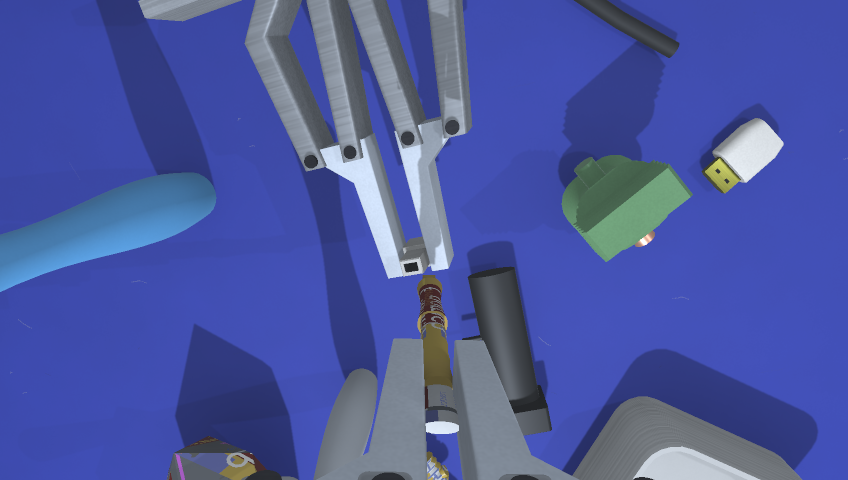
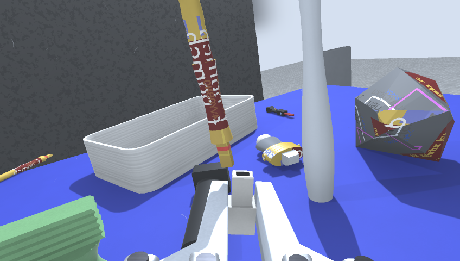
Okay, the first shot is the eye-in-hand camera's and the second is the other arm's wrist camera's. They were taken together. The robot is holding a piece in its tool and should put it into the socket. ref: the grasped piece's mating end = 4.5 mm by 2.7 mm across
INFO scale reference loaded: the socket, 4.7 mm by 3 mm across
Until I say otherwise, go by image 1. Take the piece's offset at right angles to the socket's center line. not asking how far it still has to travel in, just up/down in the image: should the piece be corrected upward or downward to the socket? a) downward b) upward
b

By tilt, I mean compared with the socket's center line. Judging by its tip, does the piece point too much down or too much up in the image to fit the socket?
down

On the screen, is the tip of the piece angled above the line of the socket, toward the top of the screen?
No

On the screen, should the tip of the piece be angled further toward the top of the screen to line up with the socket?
Yes

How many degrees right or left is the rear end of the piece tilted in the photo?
13° right.

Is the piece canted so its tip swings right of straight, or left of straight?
Left

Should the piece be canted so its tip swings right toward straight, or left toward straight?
Right

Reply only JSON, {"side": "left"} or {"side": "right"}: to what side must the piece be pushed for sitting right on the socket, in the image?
{"side": "left"}

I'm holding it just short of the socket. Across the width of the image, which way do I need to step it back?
To the left.

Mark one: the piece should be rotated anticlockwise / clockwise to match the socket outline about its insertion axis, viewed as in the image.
anticlockwise

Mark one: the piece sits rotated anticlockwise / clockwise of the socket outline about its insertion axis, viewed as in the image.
clockwise
